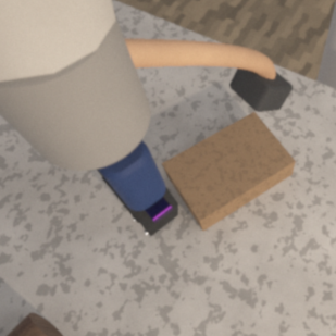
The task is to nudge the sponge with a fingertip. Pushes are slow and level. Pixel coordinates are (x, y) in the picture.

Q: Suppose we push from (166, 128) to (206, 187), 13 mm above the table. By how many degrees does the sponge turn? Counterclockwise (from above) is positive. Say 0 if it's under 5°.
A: 32
